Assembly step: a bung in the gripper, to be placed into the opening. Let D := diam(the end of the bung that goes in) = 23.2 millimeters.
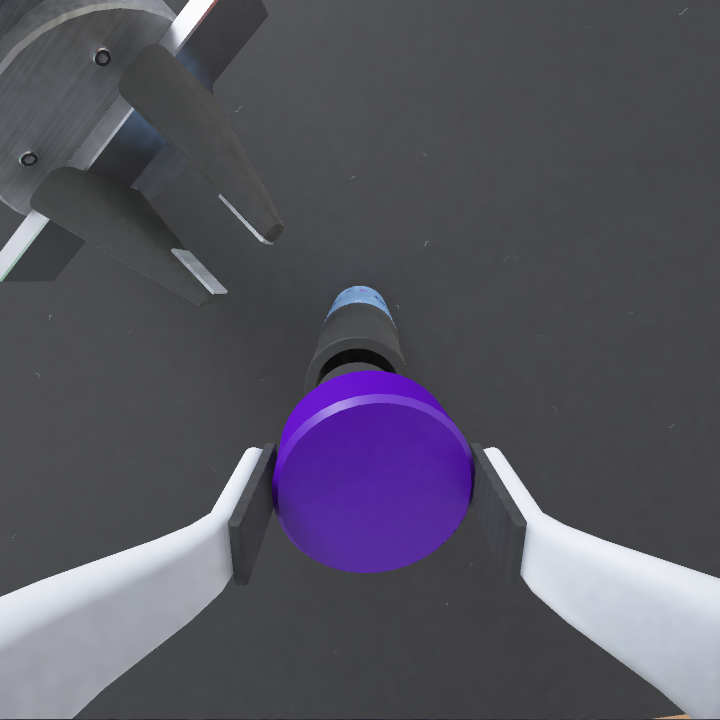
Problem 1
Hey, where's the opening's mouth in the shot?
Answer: (357, 388)

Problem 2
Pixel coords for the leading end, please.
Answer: (356, 403)

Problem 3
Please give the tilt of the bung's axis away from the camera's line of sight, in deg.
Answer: 23

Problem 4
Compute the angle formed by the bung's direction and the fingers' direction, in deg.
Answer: 5

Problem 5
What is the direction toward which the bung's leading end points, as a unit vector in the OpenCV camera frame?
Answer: [-0.09, -0.27, 0.96]

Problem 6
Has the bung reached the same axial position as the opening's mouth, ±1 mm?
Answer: No

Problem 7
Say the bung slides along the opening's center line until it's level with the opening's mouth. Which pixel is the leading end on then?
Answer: (357, 382)

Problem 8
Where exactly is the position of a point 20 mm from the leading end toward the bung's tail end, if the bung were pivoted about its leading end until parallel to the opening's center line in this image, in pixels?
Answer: (355, 442)

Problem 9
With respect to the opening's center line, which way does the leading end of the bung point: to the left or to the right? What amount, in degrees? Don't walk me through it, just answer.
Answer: 5° left

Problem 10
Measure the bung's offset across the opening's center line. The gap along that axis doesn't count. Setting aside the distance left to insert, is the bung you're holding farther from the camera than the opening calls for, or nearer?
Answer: Nearer

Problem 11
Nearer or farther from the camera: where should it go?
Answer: farther
